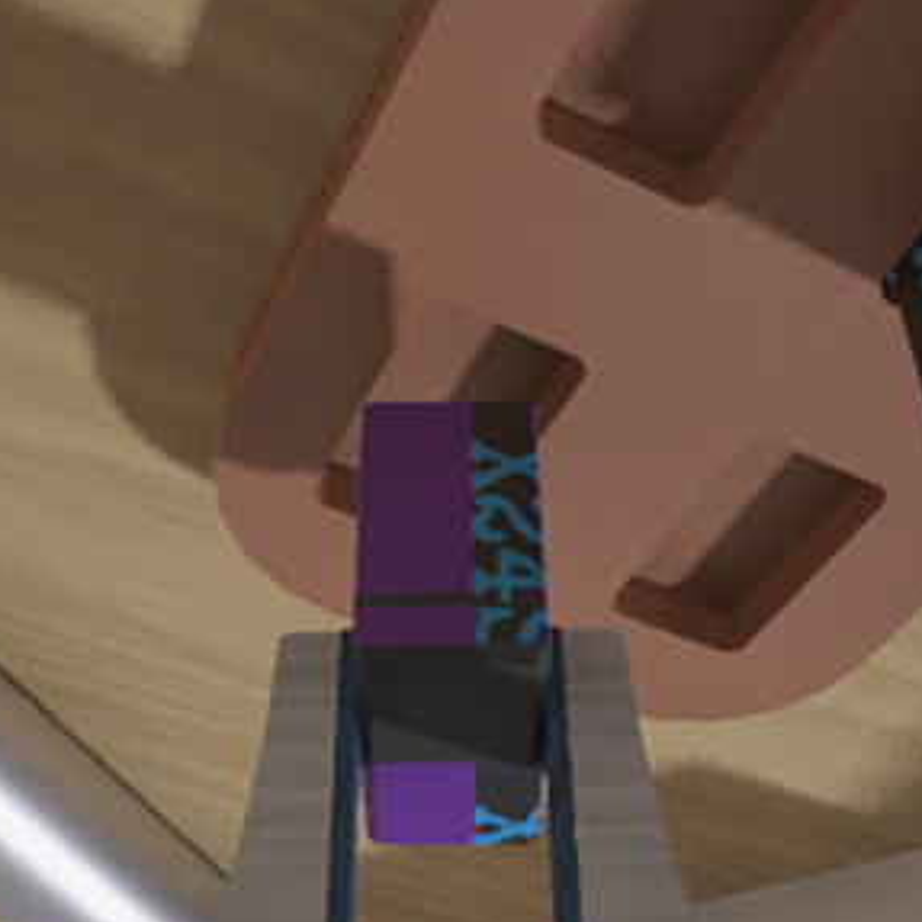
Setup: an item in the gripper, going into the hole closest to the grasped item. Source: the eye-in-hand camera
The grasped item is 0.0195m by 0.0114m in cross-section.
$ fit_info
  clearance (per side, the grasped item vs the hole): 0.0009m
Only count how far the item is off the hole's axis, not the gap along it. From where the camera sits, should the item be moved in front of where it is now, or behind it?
behind
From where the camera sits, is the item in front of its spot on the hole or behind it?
in front
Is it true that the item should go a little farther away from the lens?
Yes
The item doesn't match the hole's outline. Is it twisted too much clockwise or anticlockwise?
anticlockwise
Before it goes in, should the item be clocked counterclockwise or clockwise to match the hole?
clockwise
